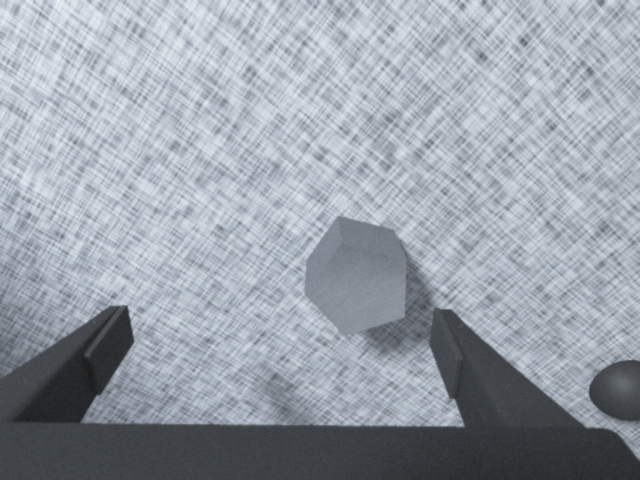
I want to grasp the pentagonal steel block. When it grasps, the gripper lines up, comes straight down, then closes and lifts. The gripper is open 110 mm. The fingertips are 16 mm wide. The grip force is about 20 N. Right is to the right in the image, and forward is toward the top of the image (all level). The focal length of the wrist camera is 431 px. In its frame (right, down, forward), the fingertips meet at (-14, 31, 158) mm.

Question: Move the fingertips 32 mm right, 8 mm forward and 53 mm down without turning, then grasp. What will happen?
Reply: It's held firmly, and lifts cleanly.

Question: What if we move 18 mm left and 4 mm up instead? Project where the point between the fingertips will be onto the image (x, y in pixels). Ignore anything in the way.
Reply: (230, 330)

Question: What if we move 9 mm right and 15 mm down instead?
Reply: (306, 303)

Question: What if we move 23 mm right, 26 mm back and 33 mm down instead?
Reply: (338, 330)

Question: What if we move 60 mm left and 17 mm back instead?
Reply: (127, 362)

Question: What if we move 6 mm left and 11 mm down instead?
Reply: (268, 308)

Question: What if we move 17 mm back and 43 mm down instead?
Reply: (290, 301)

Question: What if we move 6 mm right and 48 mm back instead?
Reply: (301, 422)
